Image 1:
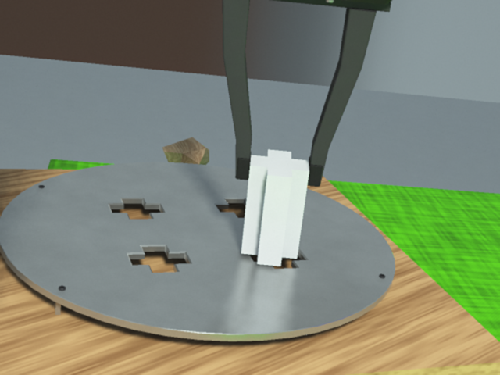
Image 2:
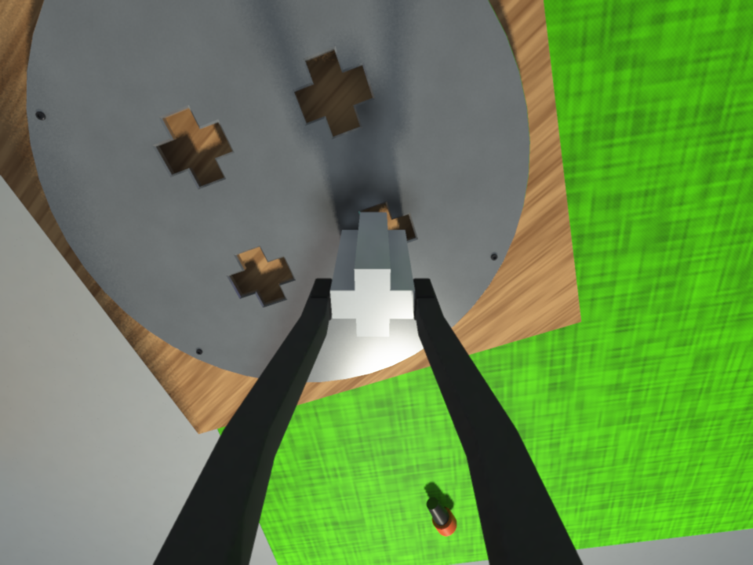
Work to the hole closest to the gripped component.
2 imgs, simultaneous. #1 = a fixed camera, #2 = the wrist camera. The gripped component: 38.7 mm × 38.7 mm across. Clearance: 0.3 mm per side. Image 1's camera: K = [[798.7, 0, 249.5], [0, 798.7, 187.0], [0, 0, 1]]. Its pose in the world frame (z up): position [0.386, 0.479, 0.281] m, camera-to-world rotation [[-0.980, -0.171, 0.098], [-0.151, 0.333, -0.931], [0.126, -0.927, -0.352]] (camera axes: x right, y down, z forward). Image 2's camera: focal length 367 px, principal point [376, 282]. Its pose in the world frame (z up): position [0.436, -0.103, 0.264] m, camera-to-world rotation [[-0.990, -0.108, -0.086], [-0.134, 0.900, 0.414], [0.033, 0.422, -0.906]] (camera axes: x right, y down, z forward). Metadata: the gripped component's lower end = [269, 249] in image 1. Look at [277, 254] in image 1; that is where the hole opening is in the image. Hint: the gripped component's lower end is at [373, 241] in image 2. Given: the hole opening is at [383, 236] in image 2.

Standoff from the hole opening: 4.0 mm

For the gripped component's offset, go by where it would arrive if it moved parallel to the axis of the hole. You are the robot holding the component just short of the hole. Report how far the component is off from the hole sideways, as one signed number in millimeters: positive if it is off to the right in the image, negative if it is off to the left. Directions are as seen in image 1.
-6.0 mm

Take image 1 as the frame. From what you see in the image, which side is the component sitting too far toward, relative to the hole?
The left

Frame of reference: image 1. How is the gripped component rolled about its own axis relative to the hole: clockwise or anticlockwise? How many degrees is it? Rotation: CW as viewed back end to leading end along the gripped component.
19° clockwise

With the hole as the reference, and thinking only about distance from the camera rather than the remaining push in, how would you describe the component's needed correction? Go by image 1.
Further from the camera

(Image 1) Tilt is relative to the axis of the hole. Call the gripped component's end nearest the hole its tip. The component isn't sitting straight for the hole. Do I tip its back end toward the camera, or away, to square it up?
Away

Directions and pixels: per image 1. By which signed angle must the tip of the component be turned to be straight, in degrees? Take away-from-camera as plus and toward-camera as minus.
-7°
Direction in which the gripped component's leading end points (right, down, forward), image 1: [-0.09, 0.88, 0.46]
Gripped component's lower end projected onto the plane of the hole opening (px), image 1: [268, 255]
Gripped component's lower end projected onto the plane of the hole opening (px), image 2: [373, 239]
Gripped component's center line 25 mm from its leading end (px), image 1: [272, 219]

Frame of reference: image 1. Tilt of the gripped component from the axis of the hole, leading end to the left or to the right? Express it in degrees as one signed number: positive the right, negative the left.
1
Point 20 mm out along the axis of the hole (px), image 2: [384, 247]
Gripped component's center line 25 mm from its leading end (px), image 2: [373, 260]
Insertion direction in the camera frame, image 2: [-0.03, -0.42, 0.91]
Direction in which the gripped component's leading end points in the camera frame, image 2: [0.00, -0.53, 0.85]
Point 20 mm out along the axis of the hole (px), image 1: [281, 229]
